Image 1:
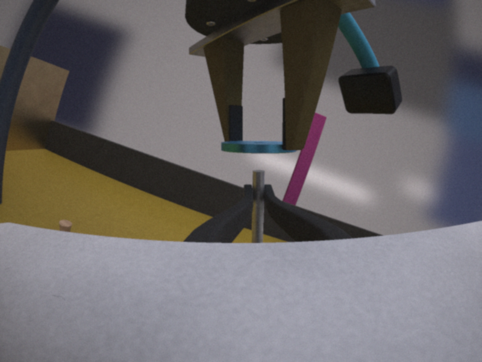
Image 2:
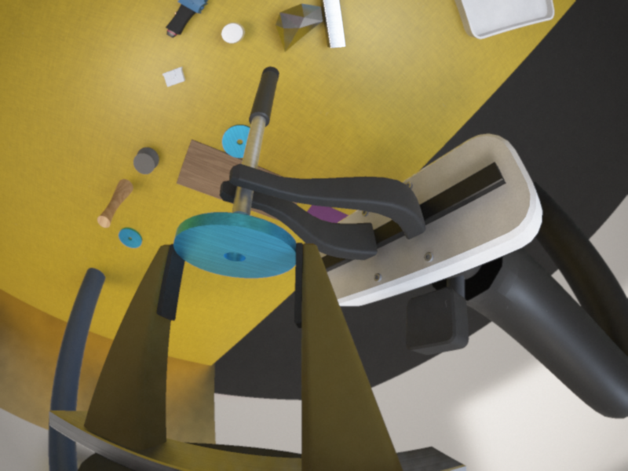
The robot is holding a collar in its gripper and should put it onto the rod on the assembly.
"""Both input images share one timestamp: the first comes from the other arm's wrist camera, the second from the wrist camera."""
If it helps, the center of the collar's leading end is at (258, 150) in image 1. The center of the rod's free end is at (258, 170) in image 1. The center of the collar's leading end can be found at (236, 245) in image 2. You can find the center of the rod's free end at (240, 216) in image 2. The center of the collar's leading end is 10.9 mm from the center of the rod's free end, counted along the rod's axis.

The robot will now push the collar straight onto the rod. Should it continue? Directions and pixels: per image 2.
Yes. It's lined up and straight, so guide it straight on.
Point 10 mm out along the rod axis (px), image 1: (258, 151)
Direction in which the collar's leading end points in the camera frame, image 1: [0.00, 0.98, 0.21]
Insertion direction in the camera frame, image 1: [0.00, 0.98, 0.21]
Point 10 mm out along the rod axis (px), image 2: (236, 243)
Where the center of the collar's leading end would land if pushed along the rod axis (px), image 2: (240, 216)
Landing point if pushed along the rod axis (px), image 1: (258, 170)
